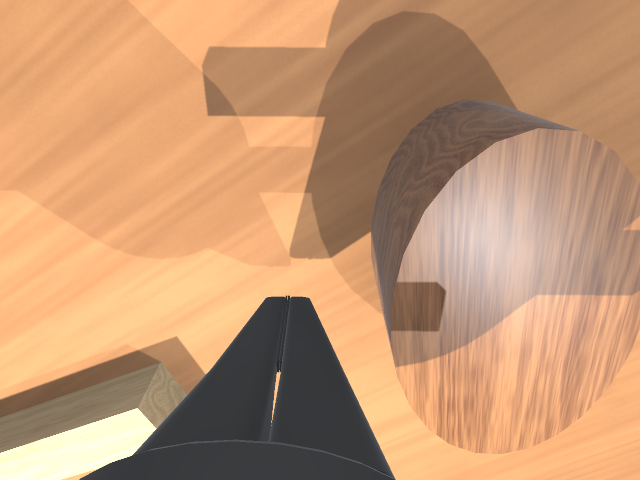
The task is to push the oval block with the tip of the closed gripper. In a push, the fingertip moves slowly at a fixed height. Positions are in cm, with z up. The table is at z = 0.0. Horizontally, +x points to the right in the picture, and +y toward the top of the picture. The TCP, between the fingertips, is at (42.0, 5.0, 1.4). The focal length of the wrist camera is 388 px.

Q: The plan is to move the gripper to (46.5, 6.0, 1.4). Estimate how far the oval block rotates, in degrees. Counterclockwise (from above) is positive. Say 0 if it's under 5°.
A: 0

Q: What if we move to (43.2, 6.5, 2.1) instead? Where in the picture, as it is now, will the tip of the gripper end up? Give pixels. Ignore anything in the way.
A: (323, 272)
